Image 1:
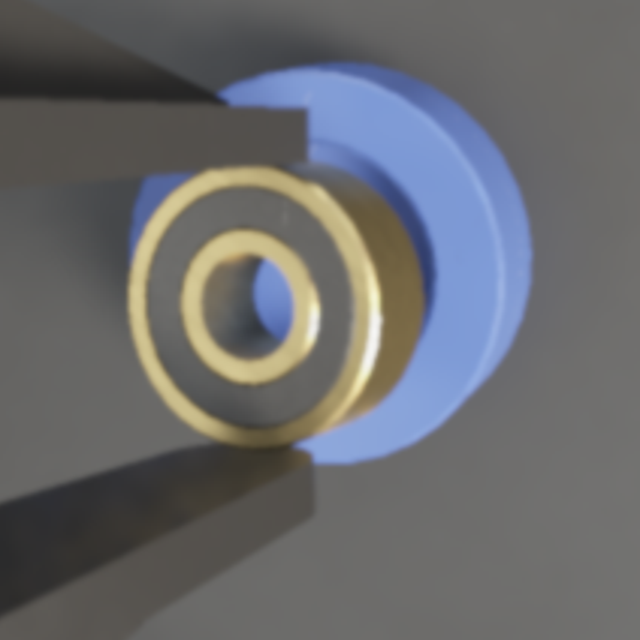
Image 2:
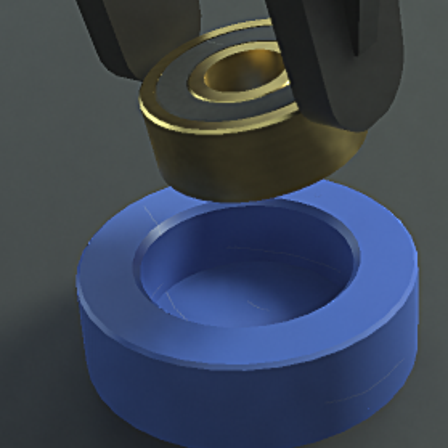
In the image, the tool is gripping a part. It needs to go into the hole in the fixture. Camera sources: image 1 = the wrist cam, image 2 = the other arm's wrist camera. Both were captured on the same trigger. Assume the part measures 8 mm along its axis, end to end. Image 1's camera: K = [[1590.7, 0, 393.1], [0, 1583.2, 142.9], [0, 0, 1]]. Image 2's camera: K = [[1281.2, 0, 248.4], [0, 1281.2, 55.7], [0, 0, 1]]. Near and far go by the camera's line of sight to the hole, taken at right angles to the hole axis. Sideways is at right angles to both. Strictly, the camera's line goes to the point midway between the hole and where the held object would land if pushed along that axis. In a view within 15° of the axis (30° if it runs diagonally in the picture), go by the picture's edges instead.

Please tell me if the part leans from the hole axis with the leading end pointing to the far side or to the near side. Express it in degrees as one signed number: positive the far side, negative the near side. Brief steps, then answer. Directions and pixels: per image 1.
If it were straight, the part would be seen about 25° from end-on
It's seen about 30° from end-on
Its back end leans 30 - 25 = 5° to the far side, so its leading end points to the near side
Answer: -5
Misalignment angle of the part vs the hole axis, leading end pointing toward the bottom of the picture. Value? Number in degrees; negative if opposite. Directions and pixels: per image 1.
8
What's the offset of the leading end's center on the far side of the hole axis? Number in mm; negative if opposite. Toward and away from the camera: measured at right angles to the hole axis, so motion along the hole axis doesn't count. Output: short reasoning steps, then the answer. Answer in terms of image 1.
Image 1: leading end at [299, 295], hole at [308, 269]
Image 2: leading end at [262, 138], hole at [246, 257]
Let g be the gap along the axis, d the offset away from image 1's camera, and s the offset downward in image 1
s ≈ 1.5 mm
In image 1 it looks 1.6 mm out along the axis: 0.4 g + 0.91 d - 0.01 s = 1.6
In image 2 it looks 12.1 mm out along the axis: 0.83 g - 0.54 d - 0.14 s = 12.1
Solving: g = 12.4 mm, d = -3.7 mm
Answer: -3.7
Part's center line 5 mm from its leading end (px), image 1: [268, 301]
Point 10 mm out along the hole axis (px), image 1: [265, 292]
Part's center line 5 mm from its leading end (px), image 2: [252, 98]
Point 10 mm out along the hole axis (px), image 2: [241, 175]
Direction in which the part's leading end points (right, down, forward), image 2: [0.21, 0.86, 0.46]
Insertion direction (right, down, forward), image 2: [0.05, 0.90, 0.43]
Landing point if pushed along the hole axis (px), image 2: [267, 238]
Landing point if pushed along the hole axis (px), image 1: [350, 266]
